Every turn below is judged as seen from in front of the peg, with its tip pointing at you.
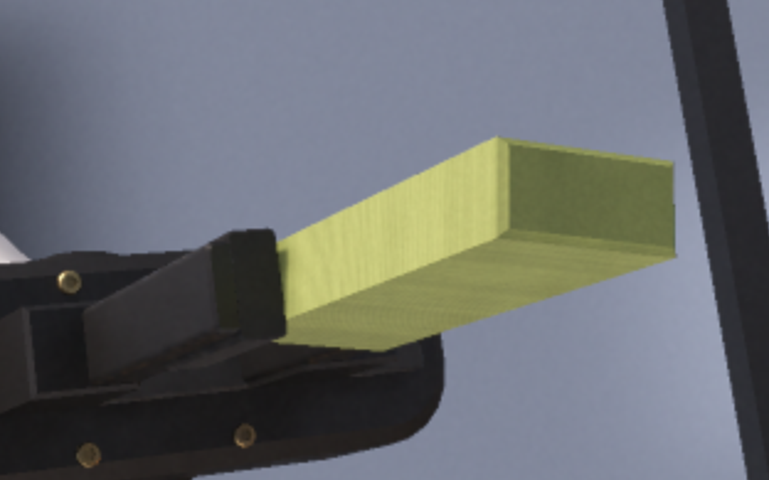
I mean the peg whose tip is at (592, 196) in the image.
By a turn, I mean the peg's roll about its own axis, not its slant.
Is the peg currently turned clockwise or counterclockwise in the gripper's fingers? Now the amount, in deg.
clockwise, 10°
